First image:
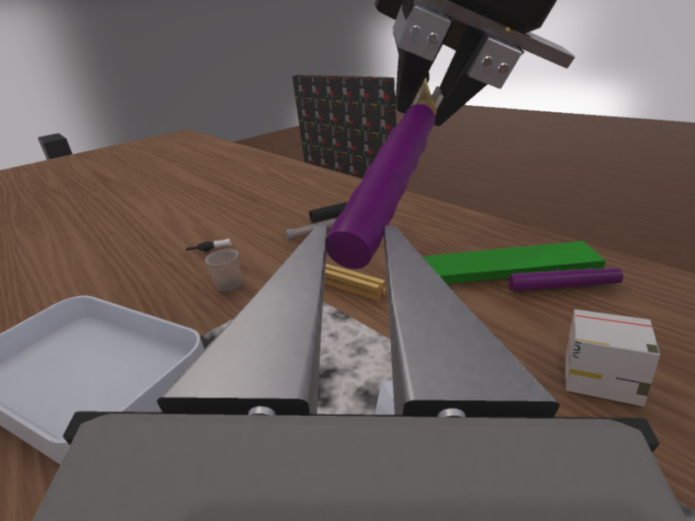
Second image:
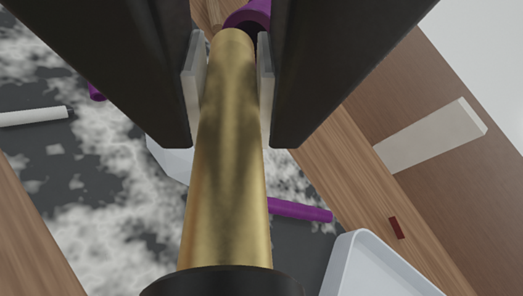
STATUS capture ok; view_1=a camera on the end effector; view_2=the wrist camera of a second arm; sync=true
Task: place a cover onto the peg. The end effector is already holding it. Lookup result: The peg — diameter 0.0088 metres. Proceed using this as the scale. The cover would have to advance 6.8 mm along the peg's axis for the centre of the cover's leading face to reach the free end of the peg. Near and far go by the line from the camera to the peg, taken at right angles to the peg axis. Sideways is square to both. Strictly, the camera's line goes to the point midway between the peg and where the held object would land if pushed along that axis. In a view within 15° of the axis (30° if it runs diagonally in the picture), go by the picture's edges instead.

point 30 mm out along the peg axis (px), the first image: (435, 141)
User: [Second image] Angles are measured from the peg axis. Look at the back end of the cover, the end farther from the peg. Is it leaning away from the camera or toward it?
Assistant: Away
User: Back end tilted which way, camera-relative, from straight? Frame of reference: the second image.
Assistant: Away from the camera.
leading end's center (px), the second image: (250, 43)
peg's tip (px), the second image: (232, 49)
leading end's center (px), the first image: (420, 118)
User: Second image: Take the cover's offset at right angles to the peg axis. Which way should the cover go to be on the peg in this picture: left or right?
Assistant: left
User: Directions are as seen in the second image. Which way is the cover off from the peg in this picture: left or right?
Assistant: right
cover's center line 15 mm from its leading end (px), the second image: (265, 27)
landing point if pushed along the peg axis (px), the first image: (418, 112)
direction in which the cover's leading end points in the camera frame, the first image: [0.35, -0.64, 0.68]
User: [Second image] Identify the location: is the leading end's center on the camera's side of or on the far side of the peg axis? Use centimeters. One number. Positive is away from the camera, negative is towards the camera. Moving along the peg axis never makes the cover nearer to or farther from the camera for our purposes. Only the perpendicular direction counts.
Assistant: 0.17
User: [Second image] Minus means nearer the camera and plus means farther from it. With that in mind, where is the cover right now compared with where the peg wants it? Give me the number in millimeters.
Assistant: +1.7 mm
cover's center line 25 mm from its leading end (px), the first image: (406, 143)
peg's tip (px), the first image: (427, 112)
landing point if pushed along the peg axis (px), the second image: (251, 57)
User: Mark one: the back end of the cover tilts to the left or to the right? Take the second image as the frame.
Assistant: right
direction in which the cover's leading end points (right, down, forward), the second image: [-0.24, 0.59, -0.77]
